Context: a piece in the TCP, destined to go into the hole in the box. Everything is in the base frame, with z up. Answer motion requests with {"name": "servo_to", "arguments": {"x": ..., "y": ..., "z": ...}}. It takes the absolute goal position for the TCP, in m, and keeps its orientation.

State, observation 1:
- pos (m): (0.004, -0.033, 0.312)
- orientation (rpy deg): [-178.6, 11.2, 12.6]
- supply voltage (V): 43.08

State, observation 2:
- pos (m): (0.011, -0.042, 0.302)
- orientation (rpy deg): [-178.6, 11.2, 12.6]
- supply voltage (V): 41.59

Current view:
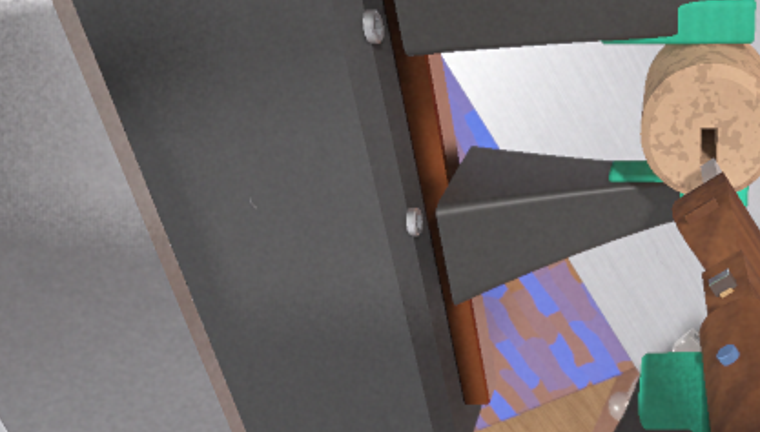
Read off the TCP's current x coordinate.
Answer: 0.011 m
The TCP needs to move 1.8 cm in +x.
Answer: {"name": "servo_to", "arguments": {"x": 0.029, "y": -0.042, "z": 0.302}}
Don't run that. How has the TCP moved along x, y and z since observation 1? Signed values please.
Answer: (0.007, -0.009, -0.010)
